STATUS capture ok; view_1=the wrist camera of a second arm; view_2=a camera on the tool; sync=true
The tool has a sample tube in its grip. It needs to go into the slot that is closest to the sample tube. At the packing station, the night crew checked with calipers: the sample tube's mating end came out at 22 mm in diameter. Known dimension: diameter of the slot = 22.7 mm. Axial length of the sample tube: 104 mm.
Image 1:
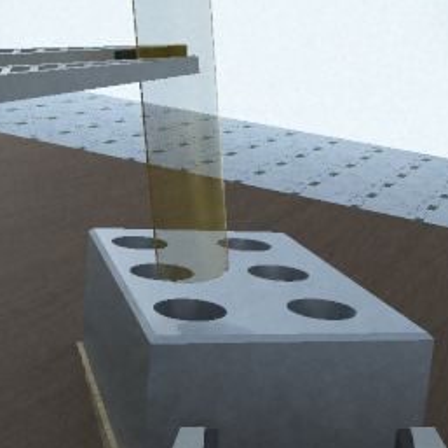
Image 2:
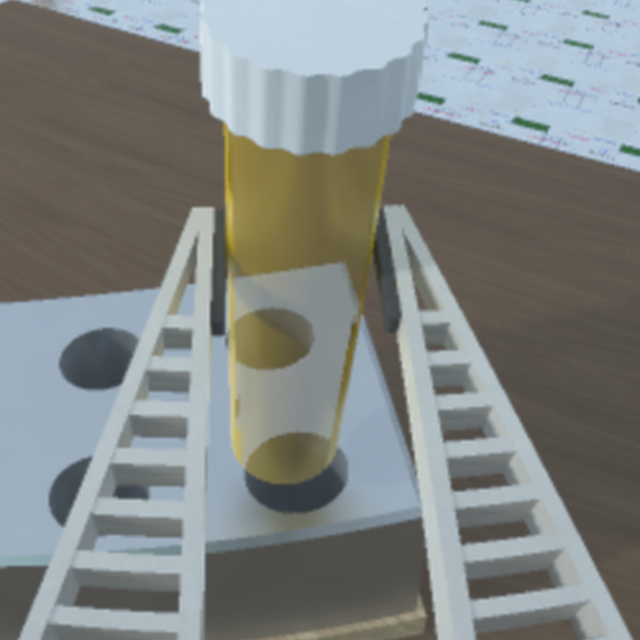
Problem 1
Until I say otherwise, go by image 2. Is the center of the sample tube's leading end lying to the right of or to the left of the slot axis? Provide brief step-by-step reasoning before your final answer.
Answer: Tip at [284, 440], slot at [296, 471]
Gap along the axis ≈ 11.6 mm
Pushed straight in, it lands at [287, 471]
Its miss has a component of 9.0 px to the left
Scale that way ≈ 4.64 px/mm
Offset = 9.0 / 4.64 = 1.9 mm
Answer: left
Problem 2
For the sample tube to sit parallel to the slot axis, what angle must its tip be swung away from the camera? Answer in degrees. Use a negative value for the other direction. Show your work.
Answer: If it were straight, the sample tube would be seen about 37° from end-on
It's seen about 28° from end-on
Its tail end leans 37 - 28 = 9° nearer to the camera, so its tip points further from the camera
Answer: -9
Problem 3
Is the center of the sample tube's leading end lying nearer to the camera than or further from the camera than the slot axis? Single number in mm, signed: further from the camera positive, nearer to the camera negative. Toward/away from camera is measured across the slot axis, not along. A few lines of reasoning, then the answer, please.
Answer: Image 2: tip at [284, 440], slot at [296, 471]
Image 1: tip at [193, 270], slot at [190, 309]
Let g be the gap along the axis, d the offset away from image 2's camera, and s the offset to the right in image 2
s ≈ -1.9 mm
In image 2 it looks 7.0 mm out along the axis: 0.58 g + 0.82 d + 0.01 s = 7.0
In image 1 it looks 11.7 mm out along the axis: 0.96 g + 0.05 d - 0.29 s = 11.7
Solving: g = 11.6 mm, d = 0.4 mm
Answer: 0.4
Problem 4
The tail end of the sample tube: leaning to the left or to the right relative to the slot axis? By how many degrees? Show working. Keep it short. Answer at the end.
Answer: Tip at [284, 440]
50 mm back along its center line: [295, 296]
If it were straight, that would be at [266, 262]
The difference has a component of 26.0 px to the right
At about 6.06 px/mm, that's 26.0 / 6.06 = 4.3 mm
Its tail end leans asin(4.3 / 50) = 5° that way, so its tip points to the left
Answer: right, 5 degrees
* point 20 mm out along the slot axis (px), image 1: [195, 245]
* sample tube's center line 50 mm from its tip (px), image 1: [180, 108]
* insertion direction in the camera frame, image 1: [-0.09, 0.98, 0.19]
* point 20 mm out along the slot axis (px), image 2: [291, 416]
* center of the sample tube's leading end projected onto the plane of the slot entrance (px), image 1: [190, 307]
